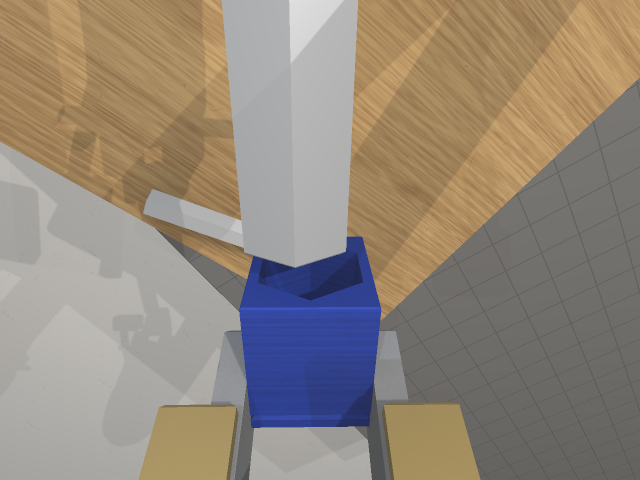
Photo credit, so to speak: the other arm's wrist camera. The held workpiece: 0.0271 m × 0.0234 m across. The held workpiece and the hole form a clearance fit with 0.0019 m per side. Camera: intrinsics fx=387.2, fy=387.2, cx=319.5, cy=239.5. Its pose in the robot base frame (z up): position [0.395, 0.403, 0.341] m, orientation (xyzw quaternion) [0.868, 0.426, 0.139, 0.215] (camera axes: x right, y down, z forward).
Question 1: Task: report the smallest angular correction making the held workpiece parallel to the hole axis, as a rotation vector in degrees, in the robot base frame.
[0, 0, 0]
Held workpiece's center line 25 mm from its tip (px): (293, 139)
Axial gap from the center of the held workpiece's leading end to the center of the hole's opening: 11.3 mm
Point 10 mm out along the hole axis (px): (310, 234)
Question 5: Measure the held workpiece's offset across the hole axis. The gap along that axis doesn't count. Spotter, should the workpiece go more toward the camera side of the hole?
No
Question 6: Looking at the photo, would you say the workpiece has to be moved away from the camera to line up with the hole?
Yes
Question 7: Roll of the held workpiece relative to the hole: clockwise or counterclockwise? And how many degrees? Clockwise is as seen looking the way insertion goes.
1° counterclockwise
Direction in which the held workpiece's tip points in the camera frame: [-0.01, 0.89, 0.46]
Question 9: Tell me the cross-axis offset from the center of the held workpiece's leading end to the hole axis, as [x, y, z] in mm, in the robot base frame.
[2.6, 2.9, -6.4]
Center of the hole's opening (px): (310, 266)
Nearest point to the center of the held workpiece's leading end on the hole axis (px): (310, 229)
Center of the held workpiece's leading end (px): (295, 241)
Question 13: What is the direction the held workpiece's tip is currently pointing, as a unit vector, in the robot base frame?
[0.79, -0.61, 0.04]
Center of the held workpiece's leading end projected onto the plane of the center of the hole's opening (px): (296, 279)
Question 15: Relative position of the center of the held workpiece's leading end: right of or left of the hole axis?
Left
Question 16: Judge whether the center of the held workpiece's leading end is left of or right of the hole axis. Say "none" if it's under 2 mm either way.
Left
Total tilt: 0°
